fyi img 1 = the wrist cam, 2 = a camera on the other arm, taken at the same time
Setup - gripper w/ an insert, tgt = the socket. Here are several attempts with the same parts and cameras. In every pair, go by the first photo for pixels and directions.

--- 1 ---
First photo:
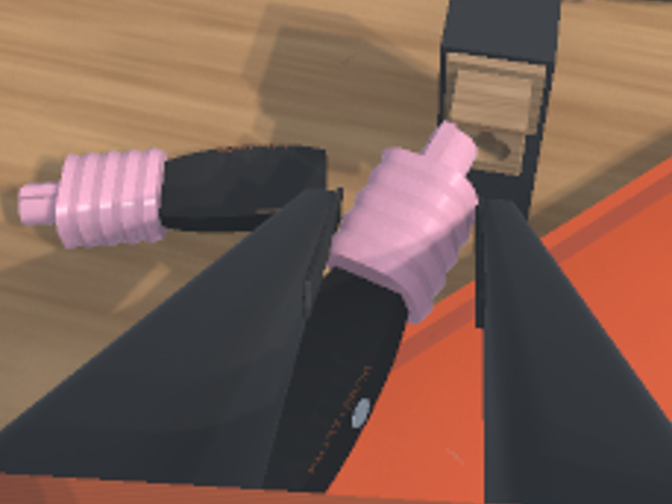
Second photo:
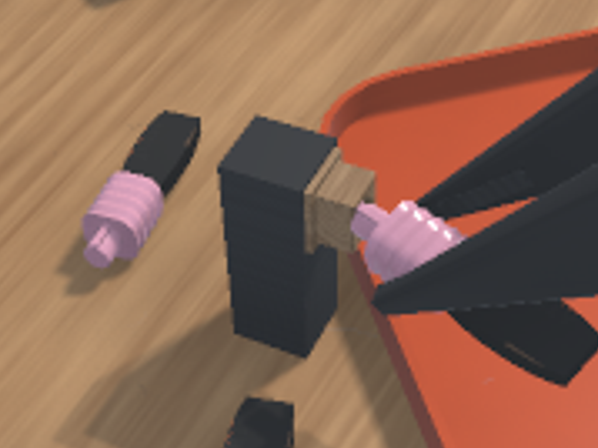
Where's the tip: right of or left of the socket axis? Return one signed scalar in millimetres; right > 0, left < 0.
-4.8
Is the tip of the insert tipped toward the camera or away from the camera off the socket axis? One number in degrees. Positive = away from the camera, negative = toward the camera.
-1
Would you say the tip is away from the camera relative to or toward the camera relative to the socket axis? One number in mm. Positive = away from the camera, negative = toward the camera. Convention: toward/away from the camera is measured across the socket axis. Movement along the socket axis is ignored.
-3.2
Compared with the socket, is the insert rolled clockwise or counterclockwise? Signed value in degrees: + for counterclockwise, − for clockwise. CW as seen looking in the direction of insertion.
14

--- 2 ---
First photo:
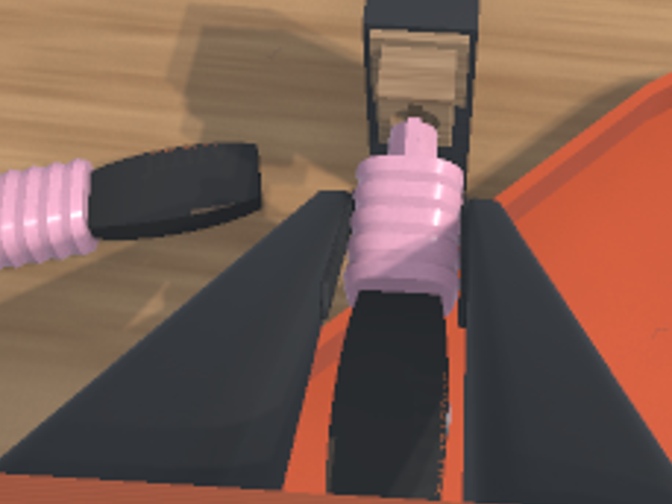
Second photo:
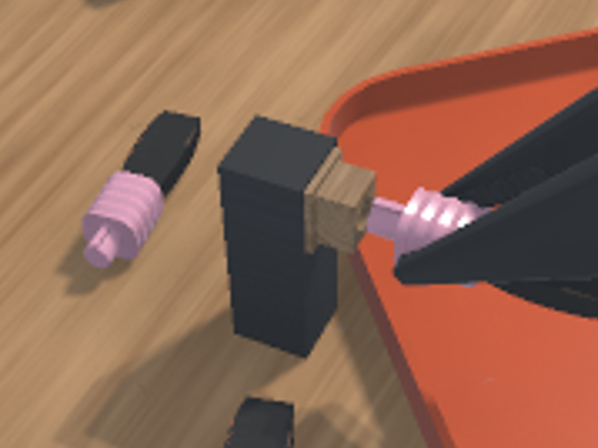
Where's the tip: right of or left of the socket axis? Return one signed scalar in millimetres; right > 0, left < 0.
0.0
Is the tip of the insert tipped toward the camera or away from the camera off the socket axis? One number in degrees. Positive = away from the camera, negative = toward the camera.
0
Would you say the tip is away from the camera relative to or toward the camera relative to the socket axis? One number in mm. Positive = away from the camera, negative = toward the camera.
0.0
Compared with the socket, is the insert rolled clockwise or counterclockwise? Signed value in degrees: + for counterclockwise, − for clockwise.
0
